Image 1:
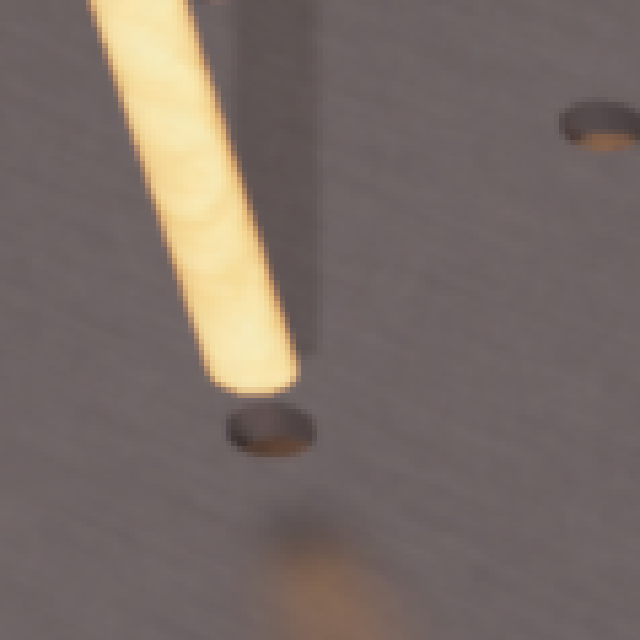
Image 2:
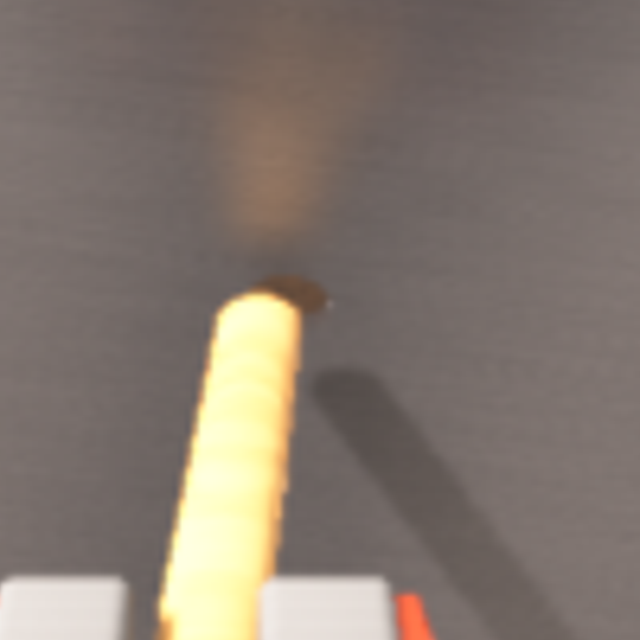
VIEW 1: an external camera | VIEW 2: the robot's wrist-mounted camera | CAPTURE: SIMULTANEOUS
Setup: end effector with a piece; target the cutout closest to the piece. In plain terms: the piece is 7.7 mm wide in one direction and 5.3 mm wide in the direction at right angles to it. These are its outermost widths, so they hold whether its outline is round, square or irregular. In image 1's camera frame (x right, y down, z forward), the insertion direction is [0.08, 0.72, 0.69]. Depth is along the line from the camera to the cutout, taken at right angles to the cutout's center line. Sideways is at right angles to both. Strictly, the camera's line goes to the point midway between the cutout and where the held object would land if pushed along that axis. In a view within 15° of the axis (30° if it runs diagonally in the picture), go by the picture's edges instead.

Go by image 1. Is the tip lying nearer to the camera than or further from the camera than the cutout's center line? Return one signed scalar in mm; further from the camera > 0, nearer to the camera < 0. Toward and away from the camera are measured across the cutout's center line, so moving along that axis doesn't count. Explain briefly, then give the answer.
Image 1: tip at (253, 368), cutout at (271, 430)
Image 2: tip at (260, 322), cutout at (288, 303)
Let g be the gap along the axis, d the offset away from image 1's camera, and s the offset to the right in image 1
s ≈ 0.1 mm
In image 1 it looks 5.1 mm out along the axis: 0.76 g + 0.64 d = 5.1
In image 2 it looks -2.4 mm across the axis (right is positive): 0.79 d - 0.61 s = -2.4
Solving: g = 9.2 mm, d = -3.0 mm
Answer: -3.0
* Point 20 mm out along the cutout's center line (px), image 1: (213, 244)
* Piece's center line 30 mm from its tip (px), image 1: (162, 77)
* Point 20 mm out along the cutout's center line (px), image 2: (277, 392)
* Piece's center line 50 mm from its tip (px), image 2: (216, 607)
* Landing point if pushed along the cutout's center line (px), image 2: (266, 284)
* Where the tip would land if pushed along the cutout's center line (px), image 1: (279, 452)
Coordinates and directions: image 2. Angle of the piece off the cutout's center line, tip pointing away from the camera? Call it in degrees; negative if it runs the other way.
0
